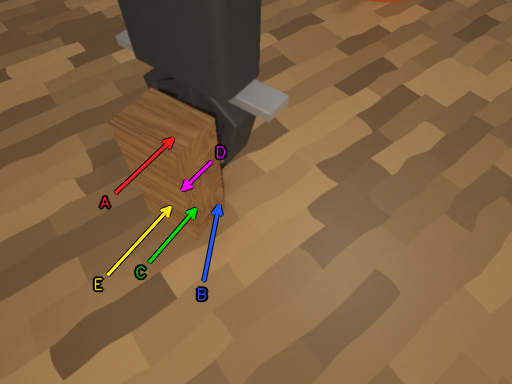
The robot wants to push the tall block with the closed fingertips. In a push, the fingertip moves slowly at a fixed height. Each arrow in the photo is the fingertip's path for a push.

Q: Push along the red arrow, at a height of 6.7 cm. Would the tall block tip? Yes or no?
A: Yes

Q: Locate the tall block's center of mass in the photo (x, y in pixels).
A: (176, 172)
